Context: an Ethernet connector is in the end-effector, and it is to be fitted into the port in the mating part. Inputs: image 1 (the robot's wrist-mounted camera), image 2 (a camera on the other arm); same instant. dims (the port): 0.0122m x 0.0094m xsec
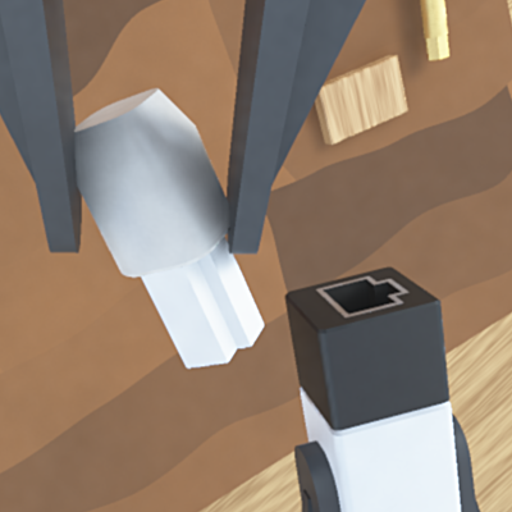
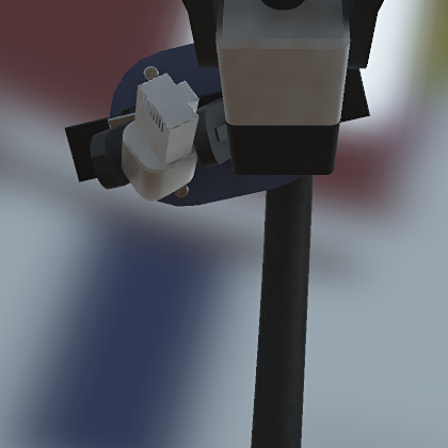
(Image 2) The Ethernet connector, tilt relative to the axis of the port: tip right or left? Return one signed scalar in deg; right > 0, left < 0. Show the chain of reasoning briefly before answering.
Tip at (168, 100)
30 mm back along its center line: (157, 170)
If it were straight, that would be at (186, 174)
The difference has a component of 28.4 px left
At about 4.4 px/mm, that's 28.4 / 4.4 = 6.5 mm
Its rear end leans asin(6.5 / 30) = 13° that way, so its tip points right
Answer: 13

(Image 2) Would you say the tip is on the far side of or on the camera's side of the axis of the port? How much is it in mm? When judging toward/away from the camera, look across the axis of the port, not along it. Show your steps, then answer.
Image 2: tip at (168, 100), port at (283, 131)
Image 1: tip at (223, 342), port at (357, 296)
Let g be the gap along the axis, d the offset away from image 2's camera, and s the offset to the right in image 2
s ≈ -20.8 mm
In image 2 it looks -5.9 mm out along the axis: 0.53 g - 0.84 d - 0.12 s = -5.9
In image 1 it looks -3.7 mm out along the axis: 0.93 g - 0.35 d + 0.06 s = -3.7
Solving: g = 1.5 mm, d = 10.9 mm
Answer: far side, 10.9 mm

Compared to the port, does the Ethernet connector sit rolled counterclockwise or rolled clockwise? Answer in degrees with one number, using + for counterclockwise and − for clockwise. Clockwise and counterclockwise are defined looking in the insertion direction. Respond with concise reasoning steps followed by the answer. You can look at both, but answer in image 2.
Across its tip, its midline runs from (148, 109) to (187, 91)
Matched to the port, that would run from (145, 97) to (191, 103)
So it's rolled about 37° clockwise
Answer: -37

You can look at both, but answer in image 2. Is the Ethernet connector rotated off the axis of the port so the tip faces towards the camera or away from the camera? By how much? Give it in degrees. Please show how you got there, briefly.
Tip at (168, 100)
30 mm back along its center line: (157, 170)
If it were straight, that would be at (186, 174)
The difference has a component of 6.5 px away from the camera
At about 3.79 px/mm, that's 6.5 / 3.79 = 1.7 mm
Its rear end leans asin(1.7 / 30) = 3° that way, so its tip points towards the camera
Answer: towards, 3°
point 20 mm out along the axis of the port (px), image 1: (340, 164)
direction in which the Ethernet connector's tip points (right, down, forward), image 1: [0.40, 0.82, 0.41]
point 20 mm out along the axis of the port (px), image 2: (283, 181)
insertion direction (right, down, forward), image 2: [0.01, -0.51, -0.86]
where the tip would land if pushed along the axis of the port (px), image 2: (167, 96)
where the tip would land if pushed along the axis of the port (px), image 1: (225, 351)

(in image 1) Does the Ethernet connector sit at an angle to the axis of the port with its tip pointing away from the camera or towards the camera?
away

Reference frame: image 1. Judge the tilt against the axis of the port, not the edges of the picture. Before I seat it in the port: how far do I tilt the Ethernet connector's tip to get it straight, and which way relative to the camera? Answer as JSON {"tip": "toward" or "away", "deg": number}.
{"tip": "toward", "deg": 4}
